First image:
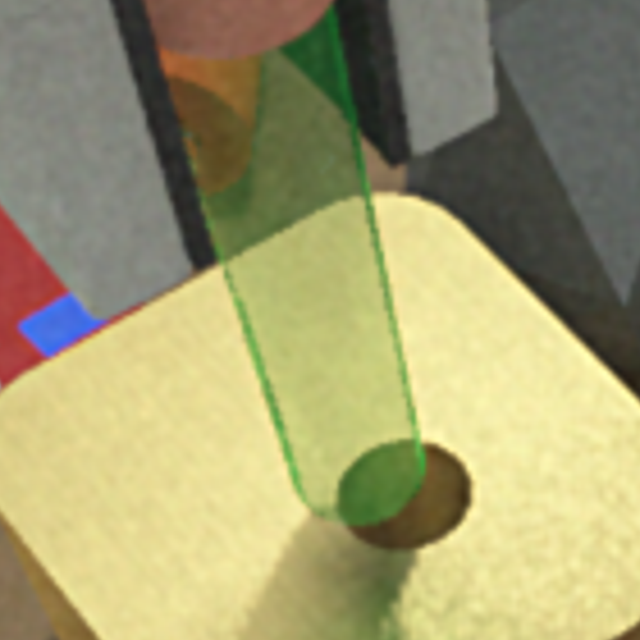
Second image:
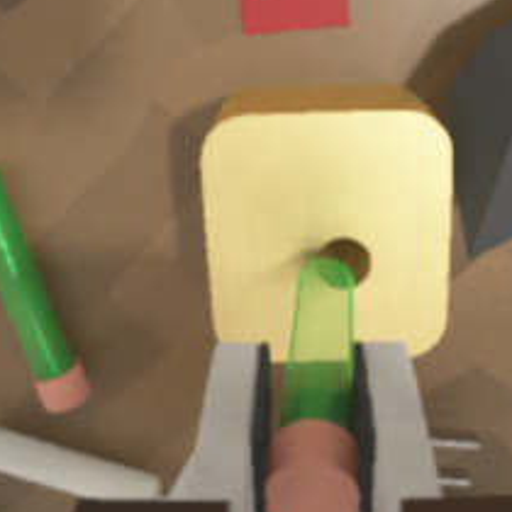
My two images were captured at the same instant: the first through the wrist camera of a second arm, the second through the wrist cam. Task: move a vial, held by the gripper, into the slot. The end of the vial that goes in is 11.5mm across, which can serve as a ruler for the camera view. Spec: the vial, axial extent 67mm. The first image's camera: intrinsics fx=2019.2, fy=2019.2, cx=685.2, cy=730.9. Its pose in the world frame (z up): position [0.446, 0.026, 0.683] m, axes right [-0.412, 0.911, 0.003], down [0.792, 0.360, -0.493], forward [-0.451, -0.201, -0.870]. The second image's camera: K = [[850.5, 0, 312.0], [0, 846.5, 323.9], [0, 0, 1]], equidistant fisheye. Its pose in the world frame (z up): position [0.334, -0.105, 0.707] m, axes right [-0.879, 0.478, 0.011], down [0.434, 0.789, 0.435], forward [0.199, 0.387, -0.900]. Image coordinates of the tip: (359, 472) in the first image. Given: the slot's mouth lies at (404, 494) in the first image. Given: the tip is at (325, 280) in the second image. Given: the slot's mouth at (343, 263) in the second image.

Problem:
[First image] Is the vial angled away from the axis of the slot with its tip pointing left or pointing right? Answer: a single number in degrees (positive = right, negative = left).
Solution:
1
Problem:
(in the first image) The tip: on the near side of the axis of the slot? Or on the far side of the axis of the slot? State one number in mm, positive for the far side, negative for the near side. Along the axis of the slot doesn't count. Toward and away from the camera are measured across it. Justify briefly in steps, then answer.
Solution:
The first image: tip at (359, 472), slot at (404, 494)
The second image: tip at (325, 280), slot at (343, 263)
Let g be the gap along the axis, d the offset away from the first image's camera, and s the offset to the right in the first image
s ≈ -3.4 mm
In the first image it looks 2.5 mm out along the axis: 0.6 g + 0.8 d + 0.01 s = 2.5
In the second image it looks 3.0 mm out along the axis: 0.37 g - 0.8 d + 0.47 s = 3.0
Solving: g = 7.4 mm, d = -2.3 mm
Final answer: -2.3
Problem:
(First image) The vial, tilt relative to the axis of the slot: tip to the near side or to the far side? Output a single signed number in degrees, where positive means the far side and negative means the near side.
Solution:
6
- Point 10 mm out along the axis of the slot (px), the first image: (391, 424)
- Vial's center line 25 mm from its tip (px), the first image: (313, 296)
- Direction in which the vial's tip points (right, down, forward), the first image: [-0.01, 0.40, 0.91]
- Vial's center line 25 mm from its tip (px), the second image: (321, 343)
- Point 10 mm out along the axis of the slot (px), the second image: (346, 281)
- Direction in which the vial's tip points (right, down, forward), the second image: [0.04, -0.51, 0.86]
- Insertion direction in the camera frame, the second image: [-0.01, -0.44, 0.90]
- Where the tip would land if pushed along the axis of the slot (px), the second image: (324, 267)
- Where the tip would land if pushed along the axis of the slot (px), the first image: (371, 522)
